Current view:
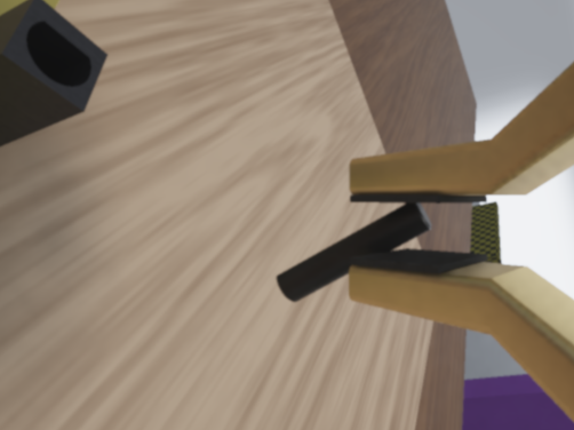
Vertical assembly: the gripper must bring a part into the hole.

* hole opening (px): (60, 54)
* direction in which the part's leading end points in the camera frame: [-0.85, 0.49, 0.19]

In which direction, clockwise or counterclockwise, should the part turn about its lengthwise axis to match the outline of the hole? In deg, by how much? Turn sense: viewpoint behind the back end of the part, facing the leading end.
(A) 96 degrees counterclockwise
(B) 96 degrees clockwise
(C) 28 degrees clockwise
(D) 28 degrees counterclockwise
C

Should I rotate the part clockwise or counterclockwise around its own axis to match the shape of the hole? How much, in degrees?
clockwise, 28 degrees
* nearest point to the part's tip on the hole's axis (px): (71, 48)
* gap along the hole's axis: 2.3 mm
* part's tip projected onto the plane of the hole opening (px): (277, 286)
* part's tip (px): (286, 285)

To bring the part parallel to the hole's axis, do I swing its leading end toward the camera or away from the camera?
away

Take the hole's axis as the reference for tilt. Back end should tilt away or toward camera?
toward

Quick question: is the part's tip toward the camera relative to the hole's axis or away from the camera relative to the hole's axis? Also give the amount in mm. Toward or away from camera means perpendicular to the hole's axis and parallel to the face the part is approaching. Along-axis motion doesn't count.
away, 35.2 mm

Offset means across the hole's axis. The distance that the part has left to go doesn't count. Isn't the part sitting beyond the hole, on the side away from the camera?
Yes
